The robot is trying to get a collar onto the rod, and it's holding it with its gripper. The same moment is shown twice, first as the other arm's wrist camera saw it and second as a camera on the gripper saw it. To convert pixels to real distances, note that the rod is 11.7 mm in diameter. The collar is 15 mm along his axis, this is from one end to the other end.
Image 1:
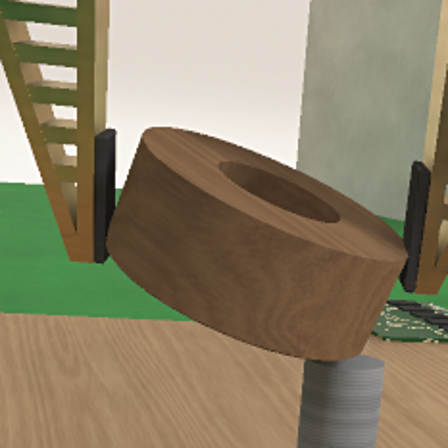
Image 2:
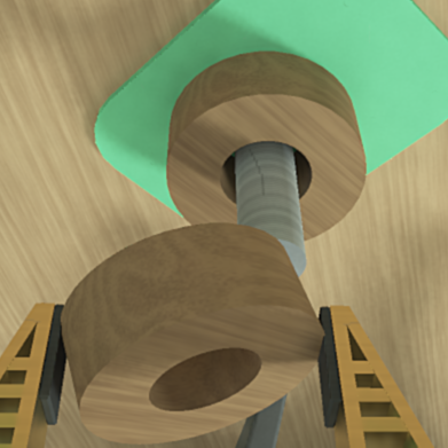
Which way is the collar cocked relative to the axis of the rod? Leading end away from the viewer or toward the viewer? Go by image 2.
Toward

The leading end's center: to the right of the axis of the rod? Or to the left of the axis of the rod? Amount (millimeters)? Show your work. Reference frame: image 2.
Leading end at [178, 299], rod at [272, 263]
Gap along the axis ≈ 8.5 mm
Pushed straight on, it lands at [179, 261]
Its miss has a component of 92.6 px to the left
Scale that way ≈ 5.8 px/mm
Offset = 92.6 / 5.8 = 16.0 mm
Answer: Left, 16.0 mm

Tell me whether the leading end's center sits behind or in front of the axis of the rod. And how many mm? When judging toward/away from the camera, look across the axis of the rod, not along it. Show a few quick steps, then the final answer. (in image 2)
Image 2: leading end at [178, 299], rod at [272, 263]
Image 1: leading end at [238, 290], rod at [345, 360]
Let g be the gap along the axis, d the offset away from image 2's camera, and s the offset to the right in image 2
s ≈ -16.0 mm
In image 2 it looks 4.8 mm out along the axis: 0.72 g + 0.69 d + 0.06 s = 4.8
In image 1 it looks 8.1 mm out along the axis: 0.98 g - 0.2 d + 0.02 s = 8.1
Solving: g = 8.5 mm, d = -0.5 mm
Answer: In front, 0.5 mm

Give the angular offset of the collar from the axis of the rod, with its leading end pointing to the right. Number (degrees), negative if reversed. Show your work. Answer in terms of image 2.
Leading end at [178, 299]
10 mm back along its center line: [196, 351]
If it were straight, that would be at [175, 348]
The difference has a component of 19.6 px to the right
At about 6.43 px/mm, that's 19.6 / 6.43 = 3.0 mm
Its rear end leans asin(3.0 / 10) = 17° that way, so its leading end points to the left
Answer: -17
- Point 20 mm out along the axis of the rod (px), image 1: [359, 219]
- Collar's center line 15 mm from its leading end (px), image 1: [279, 193]
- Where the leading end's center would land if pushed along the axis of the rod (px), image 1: [234, 350]
